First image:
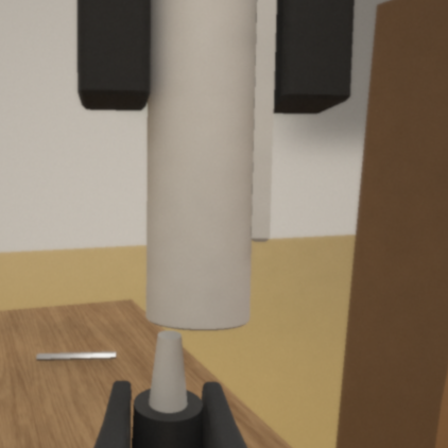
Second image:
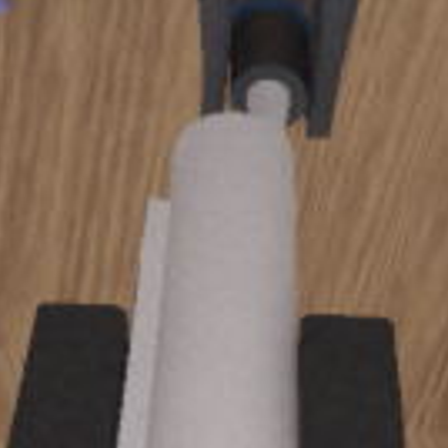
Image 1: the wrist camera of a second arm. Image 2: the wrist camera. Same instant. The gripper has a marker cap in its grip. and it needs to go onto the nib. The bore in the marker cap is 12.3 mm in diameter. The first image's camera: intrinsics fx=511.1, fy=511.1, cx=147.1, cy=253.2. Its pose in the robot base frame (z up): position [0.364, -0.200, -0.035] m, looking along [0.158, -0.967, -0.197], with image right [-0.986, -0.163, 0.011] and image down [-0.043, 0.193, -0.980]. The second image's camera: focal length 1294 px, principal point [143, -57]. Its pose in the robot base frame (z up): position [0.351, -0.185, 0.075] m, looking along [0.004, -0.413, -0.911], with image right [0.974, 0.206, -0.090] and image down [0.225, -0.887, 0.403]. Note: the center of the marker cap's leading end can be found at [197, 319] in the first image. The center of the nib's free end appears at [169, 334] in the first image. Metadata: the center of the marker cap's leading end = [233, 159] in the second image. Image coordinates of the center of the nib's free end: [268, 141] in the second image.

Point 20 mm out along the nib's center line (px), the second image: [267, 237]
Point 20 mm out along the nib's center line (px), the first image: [173, 192]
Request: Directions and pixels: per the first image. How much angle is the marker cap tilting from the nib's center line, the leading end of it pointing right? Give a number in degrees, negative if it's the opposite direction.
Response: 1
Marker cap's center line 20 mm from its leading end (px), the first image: [199, 179]
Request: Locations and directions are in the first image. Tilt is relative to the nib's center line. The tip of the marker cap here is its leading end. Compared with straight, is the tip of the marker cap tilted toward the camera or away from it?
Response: The tip is tilted 8° toward the camera.
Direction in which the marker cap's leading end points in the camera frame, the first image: [-0.01, 1.00, 0.09]
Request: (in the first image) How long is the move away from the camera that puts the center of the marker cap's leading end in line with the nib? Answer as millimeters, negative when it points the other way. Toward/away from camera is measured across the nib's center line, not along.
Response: -2.3
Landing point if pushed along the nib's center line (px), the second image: [233, 151]
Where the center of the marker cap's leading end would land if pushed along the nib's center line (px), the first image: [196, 330]
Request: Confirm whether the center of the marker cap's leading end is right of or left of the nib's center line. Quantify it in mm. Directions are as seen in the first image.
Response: Right, 3.9 mm
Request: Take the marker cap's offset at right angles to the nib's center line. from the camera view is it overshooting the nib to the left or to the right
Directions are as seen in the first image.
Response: to the right
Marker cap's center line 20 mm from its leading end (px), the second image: [228, 277]
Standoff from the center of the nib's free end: 1.7 mm
